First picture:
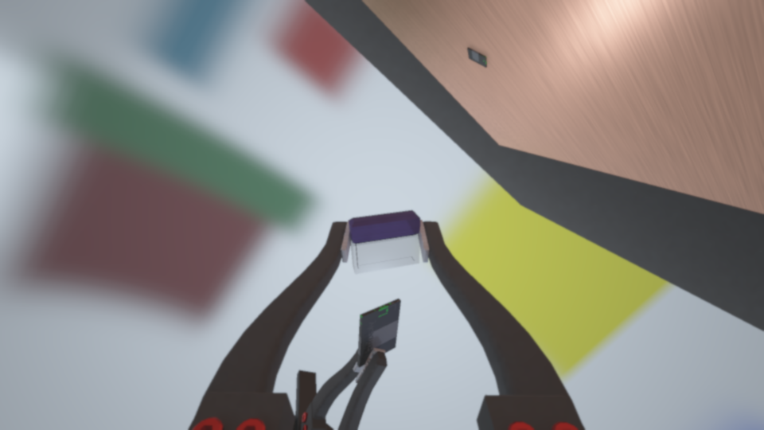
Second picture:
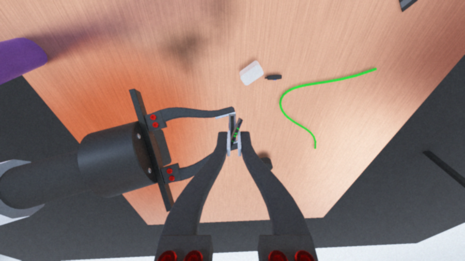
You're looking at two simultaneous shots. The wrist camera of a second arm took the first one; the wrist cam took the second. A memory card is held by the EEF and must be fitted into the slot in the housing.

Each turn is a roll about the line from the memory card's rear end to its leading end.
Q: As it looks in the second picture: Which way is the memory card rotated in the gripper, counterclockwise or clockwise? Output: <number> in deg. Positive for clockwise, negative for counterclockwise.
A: 23
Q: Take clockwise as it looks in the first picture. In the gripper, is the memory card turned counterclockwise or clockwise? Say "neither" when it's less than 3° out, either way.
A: Counterclockwise
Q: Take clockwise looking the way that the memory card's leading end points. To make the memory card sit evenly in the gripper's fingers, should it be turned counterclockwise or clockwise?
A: Counterclockwise
